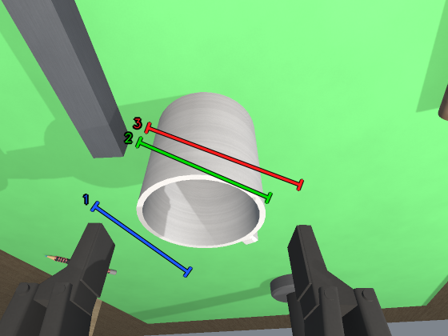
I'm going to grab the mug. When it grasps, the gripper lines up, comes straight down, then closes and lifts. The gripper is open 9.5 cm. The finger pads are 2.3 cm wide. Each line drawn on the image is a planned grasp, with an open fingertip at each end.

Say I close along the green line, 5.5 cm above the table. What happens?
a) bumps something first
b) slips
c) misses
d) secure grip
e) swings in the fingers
d
